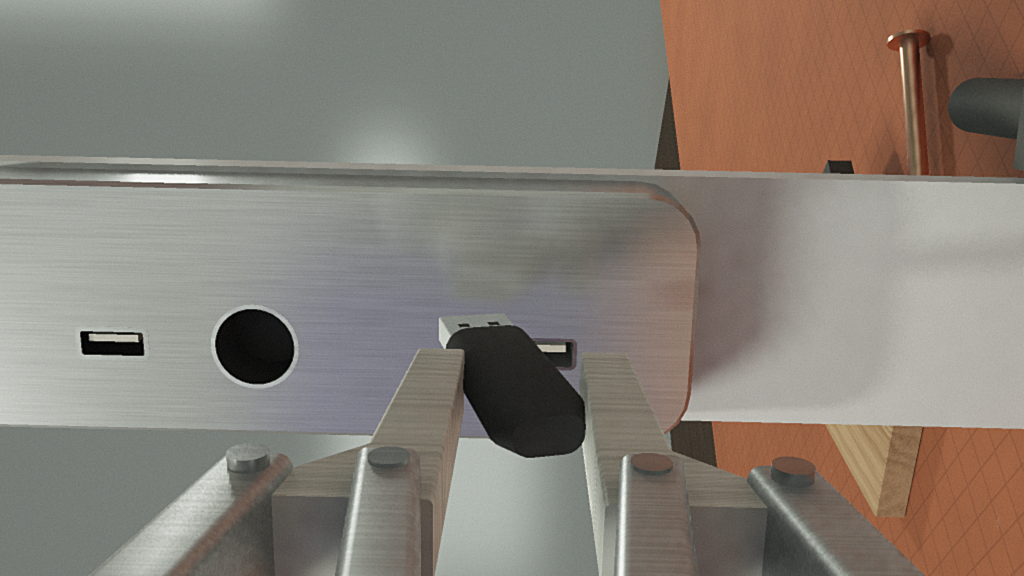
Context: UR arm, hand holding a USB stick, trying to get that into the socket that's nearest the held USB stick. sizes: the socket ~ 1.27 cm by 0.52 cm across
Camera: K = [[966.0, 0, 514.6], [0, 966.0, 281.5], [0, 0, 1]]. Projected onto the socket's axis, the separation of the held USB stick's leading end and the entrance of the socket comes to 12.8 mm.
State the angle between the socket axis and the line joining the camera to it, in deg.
18.6°
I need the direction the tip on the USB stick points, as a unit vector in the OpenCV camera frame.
[-0.26, -0.27, 0.93]
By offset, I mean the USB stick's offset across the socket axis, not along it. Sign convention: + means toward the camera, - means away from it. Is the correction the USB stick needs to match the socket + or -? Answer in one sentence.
The correction is -.
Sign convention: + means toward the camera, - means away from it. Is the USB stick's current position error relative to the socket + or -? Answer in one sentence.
The error is +.
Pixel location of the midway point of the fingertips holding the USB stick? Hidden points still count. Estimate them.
(521, 383)
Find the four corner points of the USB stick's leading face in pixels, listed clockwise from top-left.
(438, 316), (504, 312), (503, 336), (438, 340)
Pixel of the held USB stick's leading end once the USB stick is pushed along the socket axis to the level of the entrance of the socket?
(475, 307)
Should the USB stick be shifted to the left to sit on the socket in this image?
No
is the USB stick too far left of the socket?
yes
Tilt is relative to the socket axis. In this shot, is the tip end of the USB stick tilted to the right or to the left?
It's tilted to the left.
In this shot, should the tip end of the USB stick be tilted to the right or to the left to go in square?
It should be tilted to the right.
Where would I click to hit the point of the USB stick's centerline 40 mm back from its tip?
(533, 414)
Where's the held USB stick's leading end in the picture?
(471, 326)
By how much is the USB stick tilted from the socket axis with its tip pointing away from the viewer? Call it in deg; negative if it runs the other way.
-0.7
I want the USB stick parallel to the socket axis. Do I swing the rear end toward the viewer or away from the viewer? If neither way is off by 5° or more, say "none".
none
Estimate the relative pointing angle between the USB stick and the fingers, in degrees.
16.2°
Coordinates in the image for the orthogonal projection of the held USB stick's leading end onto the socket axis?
(541, 376)
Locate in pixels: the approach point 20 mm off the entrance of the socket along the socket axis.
(542, 390)
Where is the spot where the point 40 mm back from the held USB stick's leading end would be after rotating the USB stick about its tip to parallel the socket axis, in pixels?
(454, 410)
